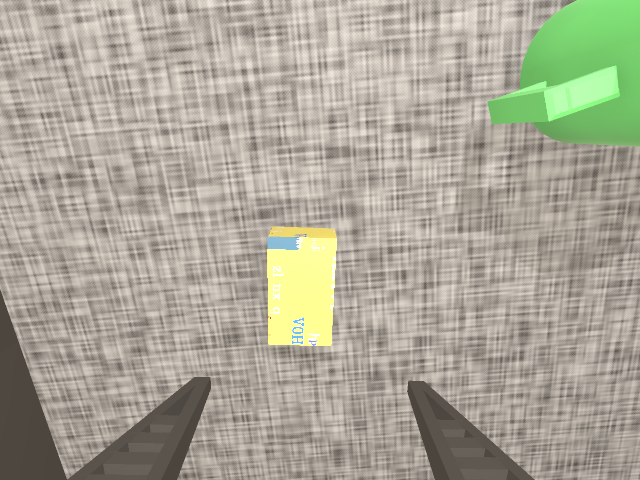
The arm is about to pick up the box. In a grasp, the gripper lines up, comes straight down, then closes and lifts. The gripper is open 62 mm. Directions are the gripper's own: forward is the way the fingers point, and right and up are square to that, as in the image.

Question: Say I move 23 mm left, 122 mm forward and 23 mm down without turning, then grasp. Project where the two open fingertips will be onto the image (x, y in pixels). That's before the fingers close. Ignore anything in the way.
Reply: (228, 290) and (325, 292)

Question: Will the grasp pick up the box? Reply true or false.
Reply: false
